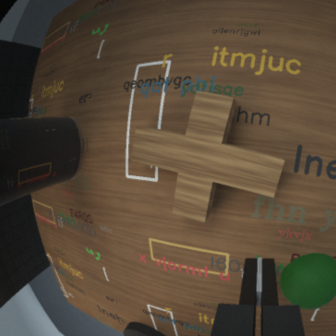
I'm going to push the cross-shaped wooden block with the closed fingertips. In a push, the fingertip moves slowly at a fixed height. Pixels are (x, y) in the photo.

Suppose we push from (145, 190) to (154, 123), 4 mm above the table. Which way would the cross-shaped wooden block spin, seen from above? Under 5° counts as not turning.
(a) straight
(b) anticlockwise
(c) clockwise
c

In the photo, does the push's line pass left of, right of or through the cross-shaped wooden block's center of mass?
Left of it
